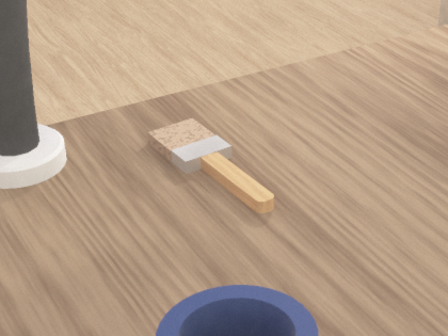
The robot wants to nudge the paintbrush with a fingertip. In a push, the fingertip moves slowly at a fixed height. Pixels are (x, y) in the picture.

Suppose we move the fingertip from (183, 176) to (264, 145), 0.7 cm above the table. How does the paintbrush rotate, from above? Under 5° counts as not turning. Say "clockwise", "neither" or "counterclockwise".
counterclockwise
